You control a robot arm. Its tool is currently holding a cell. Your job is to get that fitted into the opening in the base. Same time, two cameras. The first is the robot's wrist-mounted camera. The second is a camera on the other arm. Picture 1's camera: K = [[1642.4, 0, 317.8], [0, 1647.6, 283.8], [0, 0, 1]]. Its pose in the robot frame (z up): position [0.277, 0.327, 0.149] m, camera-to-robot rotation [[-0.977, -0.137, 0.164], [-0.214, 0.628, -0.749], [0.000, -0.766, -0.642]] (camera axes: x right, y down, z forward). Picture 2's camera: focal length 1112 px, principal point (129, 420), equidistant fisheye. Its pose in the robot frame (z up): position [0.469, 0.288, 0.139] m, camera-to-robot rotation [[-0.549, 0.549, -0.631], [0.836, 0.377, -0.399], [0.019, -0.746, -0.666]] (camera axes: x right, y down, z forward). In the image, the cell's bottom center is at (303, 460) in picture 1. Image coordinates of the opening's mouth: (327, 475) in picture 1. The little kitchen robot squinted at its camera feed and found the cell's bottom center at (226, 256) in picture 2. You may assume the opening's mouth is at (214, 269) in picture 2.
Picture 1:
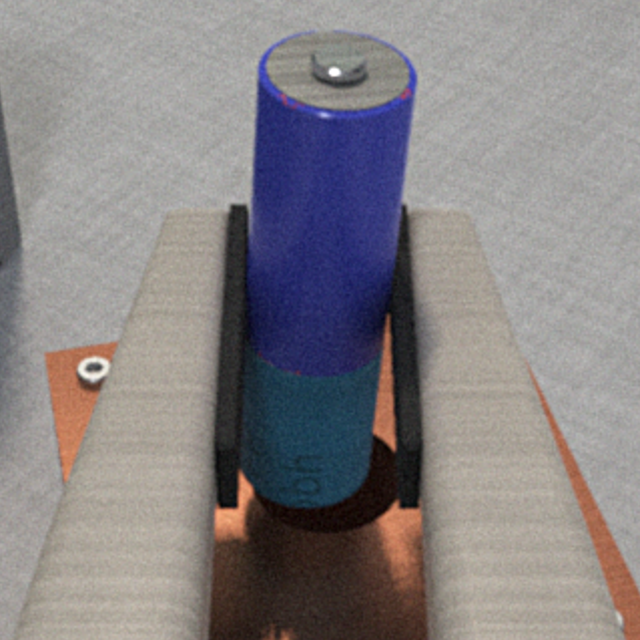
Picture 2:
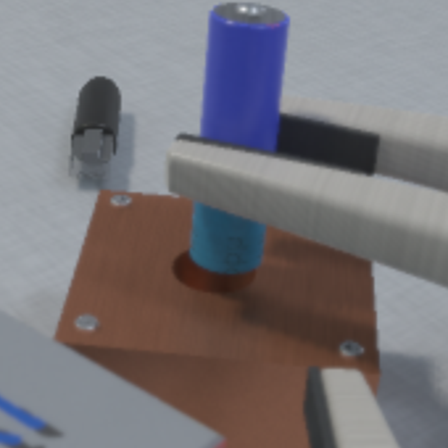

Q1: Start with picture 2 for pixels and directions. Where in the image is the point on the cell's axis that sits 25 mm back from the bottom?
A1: (237, 140)
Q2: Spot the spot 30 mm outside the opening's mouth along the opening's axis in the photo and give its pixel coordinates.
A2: (224, 136)
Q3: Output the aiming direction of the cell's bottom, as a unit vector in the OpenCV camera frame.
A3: [-0.04, 0.79, 0.62]
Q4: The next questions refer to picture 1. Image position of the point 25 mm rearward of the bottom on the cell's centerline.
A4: (318, 284)
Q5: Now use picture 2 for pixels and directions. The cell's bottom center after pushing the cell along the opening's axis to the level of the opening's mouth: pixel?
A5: (224, 279)
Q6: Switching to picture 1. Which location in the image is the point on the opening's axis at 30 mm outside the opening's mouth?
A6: (328, 268)
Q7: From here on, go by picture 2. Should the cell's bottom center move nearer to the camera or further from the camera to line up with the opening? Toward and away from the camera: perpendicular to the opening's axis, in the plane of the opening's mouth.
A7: Further
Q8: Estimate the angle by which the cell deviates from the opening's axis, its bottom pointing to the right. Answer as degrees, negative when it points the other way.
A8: -1
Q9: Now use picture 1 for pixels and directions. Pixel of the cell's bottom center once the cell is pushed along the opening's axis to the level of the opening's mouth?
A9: (303, 494)
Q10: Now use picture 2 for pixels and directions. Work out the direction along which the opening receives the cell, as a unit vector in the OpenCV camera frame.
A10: [-0.02, 0.75, 0.67]
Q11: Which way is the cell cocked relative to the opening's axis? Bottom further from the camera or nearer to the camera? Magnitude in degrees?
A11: 4° nearer
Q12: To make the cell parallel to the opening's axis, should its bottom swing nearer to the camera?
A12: No
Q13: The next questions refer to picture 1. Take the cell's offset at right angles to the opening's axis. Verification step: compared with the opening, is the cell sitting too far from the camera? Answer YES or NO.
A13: NO
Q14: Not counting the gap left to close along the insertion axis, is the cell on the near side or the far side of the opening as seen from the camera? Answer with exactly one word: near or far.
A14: near
